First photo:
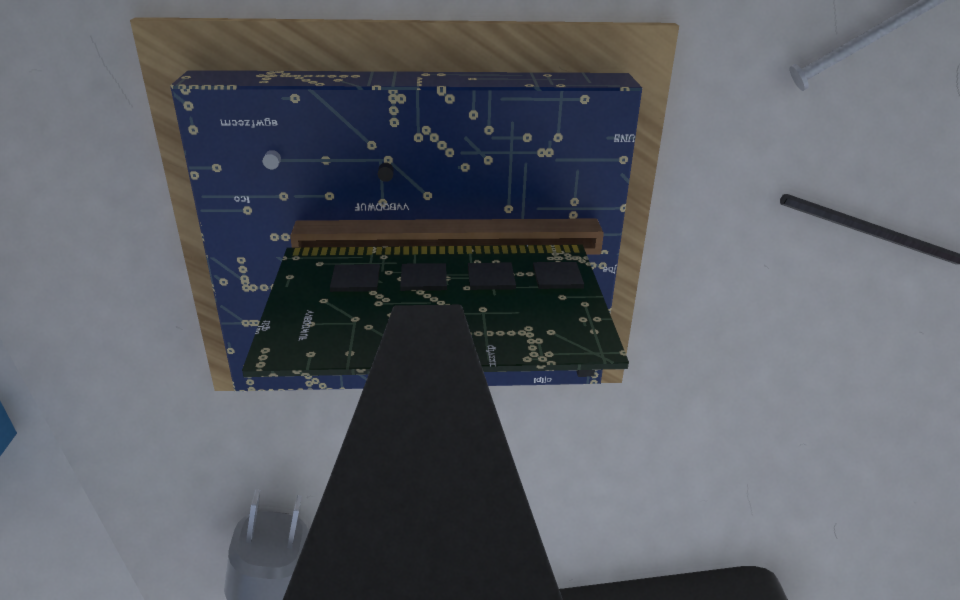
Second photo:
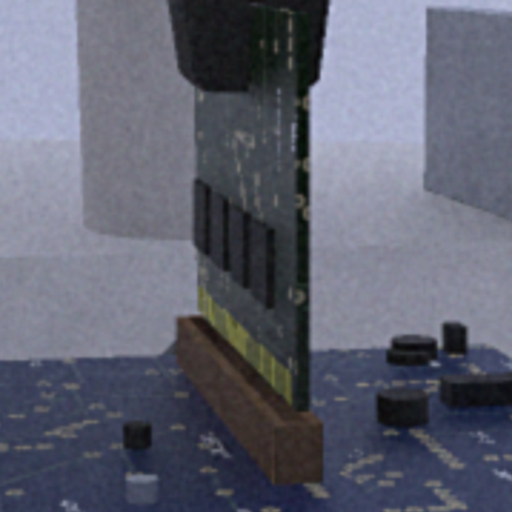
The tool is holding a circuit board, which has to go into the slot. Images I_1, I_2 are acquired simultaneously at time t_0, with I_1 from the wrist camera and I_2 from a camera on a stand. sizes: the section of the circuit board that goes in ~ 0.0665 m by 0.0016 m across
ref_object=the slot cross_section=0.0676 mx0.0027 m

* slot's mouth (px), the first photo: (449, 244)
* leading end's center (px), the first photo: (436, 248)
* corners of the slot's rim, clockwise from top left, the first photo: (298, 240), (595, 237), (594, 248), (300, 251)
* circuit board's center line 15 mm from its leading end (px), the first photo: (437, 282)
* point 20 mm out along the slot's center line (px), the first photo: (451, 289)
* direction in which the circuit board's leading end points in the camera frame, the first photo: [-0.06, -0.53, 0.84]
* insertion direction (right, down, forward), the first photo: [-0.06, -0.53, 0.85]
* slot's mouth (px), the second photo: (241, 363)
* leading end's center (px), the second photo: (247, 356)
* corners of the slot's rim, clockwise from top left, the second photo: (188, 317), (206, 317), (307, 420), (284, 421)
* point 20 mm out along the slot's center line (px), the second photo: (239, 210)
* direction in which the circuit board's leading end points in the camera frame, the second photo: [-0.05, 0.97, 0.25]
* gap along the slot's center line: 1.5 mm
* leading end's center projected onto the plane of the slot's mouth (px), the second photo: (247, 367)
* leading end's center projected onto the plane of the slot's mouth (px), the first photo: (436, 245)
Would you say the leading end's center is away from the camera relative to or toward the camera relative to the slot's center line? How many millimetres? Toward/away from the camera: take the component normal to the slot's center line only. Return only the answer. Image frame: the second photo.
2.7 mm toward
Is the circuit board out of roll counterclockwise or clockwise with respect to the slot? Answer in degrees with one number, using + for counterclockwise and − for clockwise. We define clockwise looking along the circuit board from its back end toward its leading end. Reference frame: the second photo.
0
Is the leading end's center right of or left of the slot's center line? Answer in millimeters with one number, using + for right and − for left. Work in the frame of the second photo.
0.8
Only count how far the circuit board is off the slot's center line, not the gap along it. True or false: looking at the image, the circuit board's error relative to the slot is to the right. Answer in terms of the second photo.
True
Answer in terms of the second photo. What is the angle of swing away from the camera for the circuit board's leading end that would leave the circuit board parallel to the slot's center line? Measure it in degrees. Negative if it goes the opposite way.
0
